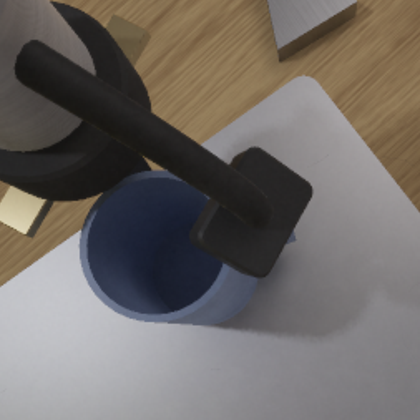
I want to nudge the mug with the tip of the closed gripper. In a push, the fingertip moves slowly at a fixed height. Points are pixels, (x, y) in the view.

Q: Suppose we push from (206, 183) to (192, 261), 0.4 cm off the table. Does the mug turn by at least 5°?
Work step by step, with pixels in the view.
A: In the view, it goes mostly down.
The center of mass is at (197, 257). Projected to the push's height, it's at (211, 266).
The push's line passes left of the center of mass.
Pushing down, left of the center of mass, turns it counterclockwise.
Answer: Yes
